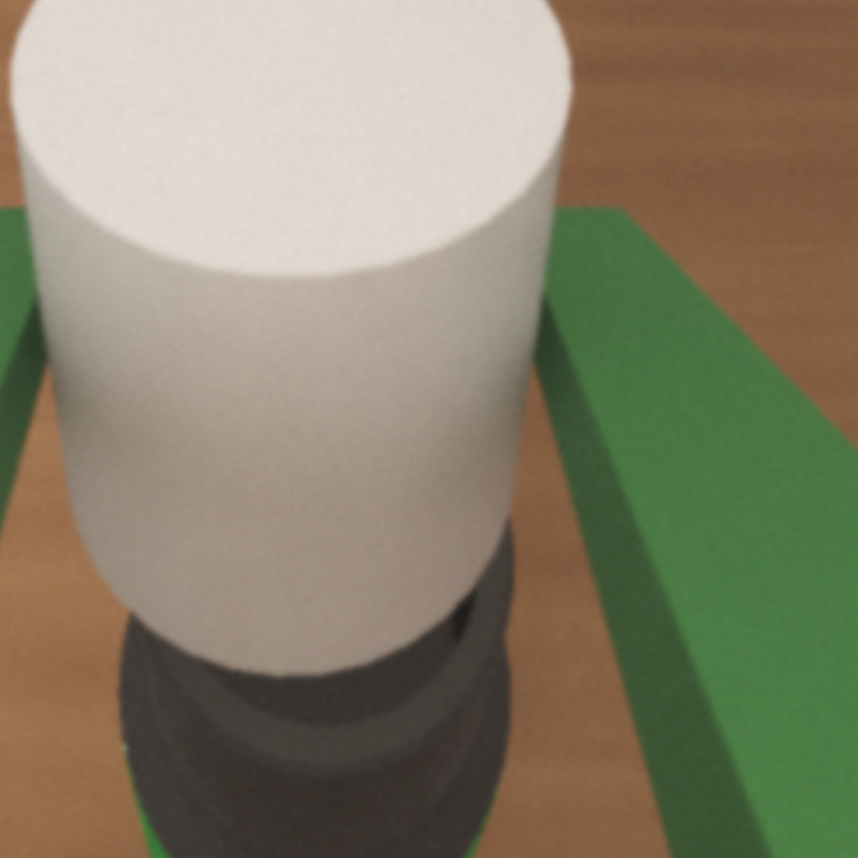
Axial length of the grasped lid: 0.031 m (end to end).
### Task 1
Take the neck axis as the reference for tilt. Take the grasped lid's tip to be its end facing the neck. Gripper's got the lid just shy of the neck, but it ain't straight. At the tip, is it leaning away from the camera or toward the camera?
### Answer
Toward
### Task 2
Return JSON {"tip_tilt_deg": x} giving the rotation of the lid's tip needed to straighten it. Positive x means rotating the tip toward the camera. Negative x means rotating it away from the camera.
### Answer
{"tip_tilt_deg": -9}
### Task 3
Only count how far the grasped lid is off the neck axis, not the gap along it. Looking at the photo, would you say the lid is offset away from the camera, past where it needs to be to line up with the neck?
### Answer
Yes
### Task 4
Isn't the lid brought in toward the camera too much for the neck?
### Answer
No
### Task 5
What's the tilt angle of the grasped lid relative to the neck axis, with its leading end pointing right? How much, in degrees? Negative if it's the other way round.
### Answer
1
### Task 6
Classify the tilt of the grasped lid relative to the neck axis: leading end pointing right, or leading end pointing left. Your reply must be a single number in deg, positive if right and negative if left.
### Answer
1
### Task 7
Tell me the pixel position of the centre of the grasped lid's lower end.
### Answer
(290, 427)
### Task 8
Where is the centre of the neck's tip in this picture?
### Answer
(322, 532)
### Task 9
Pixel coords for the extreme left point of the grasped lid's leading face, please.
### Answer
(70, 418)
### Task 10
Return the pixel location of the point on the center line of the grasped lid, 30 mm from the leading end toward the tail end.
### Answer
(290, 60)
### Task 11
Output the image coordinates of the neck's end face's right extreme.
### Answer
(507, 542)
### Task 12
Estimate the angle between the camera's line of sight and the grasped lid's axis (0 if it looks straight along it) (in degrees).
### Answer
33°
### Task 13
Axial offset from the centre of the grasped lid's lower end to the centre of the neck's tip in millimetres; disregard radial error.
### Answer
7.1 mm
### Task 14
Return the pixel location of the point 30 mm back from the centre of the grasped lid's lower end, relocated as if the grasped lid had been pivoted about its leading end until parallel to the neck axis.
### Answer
(294, 138)
